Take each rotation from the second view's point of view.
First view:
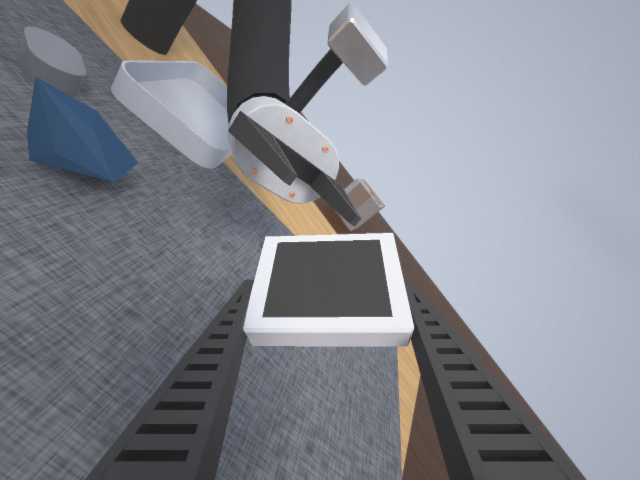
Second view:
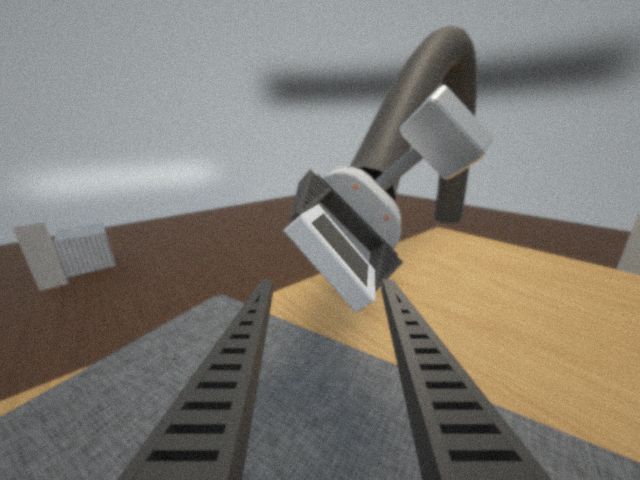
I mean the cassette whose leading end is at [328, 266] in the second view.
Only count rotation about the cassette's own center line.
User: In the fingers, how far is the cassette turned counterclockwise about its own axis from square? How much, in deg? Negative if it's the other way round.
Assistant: -4
